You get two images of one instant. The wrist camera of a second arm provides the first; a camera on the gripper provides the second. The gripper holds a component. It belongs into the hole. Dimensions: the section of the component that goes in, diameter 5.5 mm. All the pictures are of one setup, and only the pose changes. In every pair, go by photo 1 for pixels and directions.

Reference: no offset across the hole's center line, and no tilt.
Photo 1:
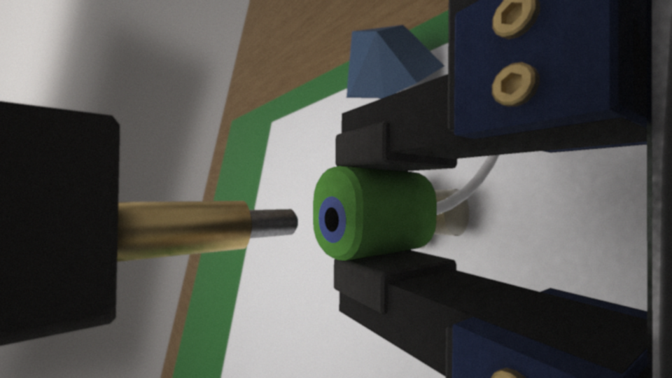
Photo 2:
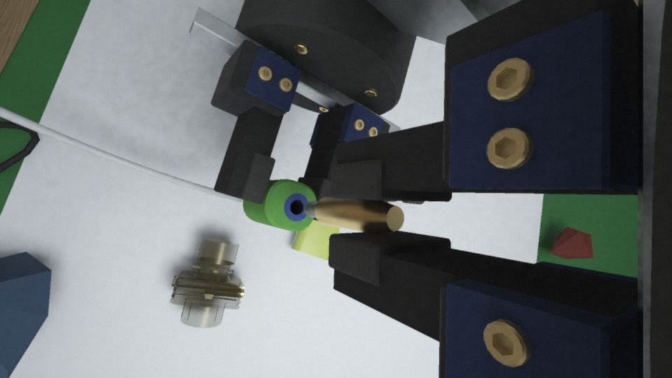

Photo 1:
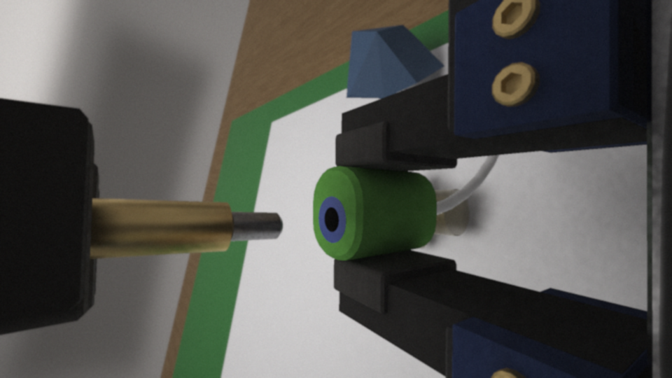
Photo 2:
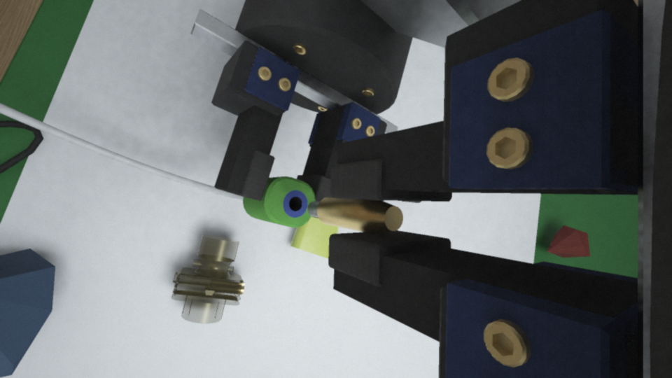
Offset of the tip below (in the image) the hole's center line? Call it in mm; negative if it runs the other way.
0.7
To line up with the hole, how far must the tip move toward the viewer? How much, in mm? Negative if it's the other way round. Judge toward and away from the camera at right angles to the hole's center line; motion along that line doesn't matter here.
1.1
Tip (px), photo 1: [279, 225]
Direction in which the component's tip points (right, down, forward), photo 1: [0.82, 0.06, 0.58]

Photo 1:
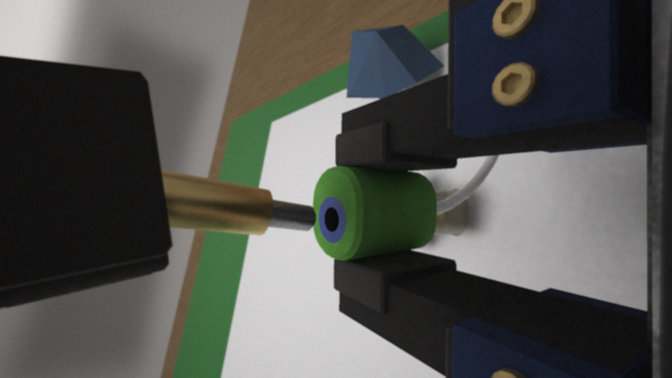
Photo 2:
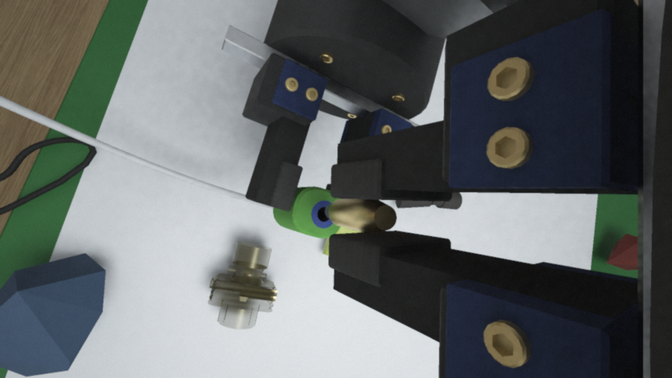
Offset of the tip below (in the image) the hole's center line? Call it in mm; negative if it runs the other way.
-0.4
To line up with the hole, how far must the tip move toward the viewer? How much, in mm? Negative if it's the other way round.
-1.5
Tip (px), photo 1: [311, 218]
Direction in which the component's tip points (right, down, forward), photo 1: [0.81, 0.18, 0.56]

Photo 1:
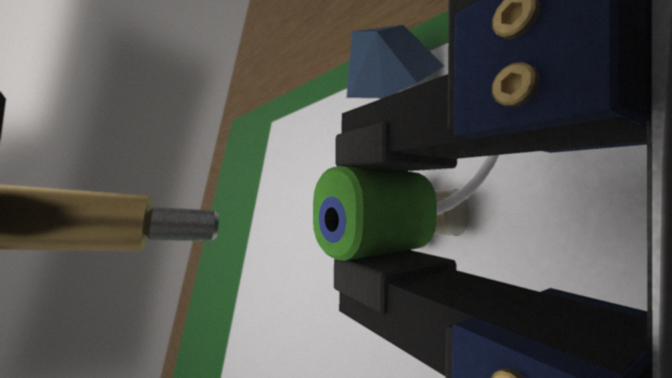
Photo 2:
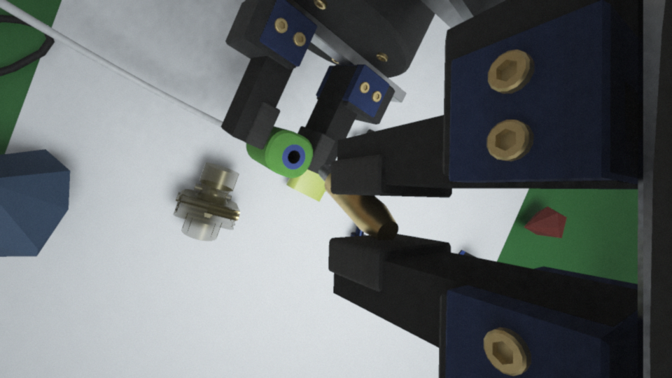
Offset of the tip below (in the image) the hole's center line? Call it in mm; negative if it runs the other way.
0.0
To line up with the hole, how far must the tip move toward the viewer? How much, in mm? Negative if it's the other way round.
0.1
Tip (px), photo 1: [217, 226]
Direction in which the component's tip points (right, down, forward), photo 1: [0.90, 0.10, 0.43]

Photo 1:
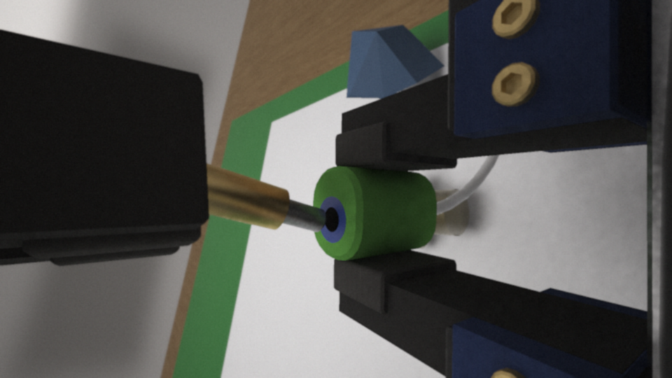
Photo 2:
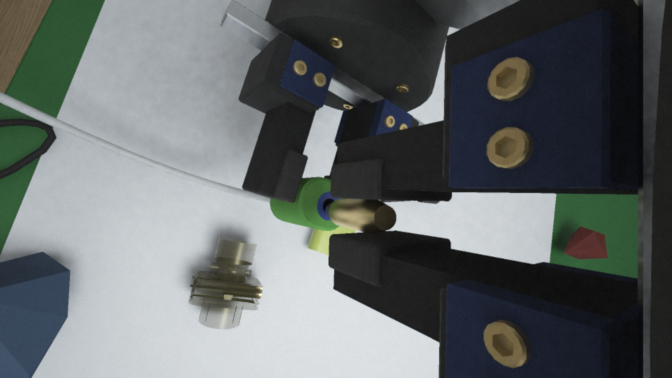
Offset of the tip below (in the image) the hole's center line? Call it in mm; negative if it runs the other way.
0.3
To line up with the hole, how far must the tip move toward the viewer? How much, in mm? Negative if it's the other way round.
1.7
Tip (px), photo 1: [321, 221]
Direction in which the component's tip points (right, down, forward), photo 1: [0.80, 0.29, 0.52]

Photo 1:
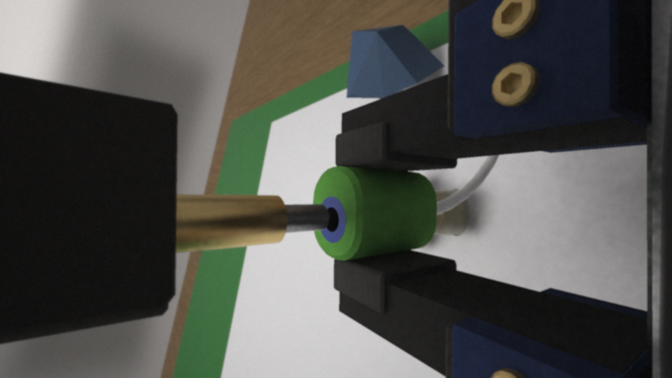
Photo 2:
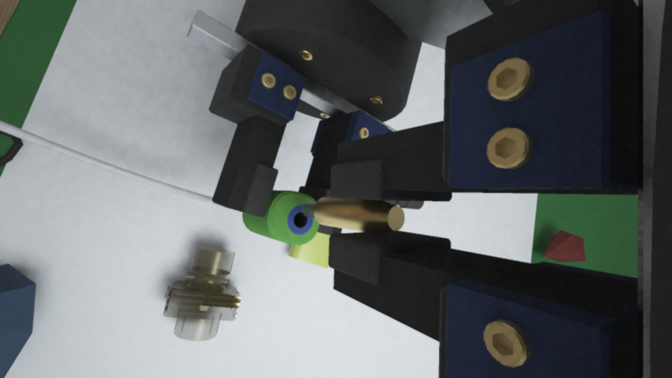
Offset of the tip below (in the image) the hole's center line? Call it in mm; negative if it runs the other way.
-0.7
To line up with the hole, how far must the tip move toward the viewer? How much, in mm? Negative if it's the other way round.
-4.1
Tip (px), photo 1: [324, 216]
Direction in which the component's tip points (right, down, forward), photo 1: [0.81, 0.02, 0.59]
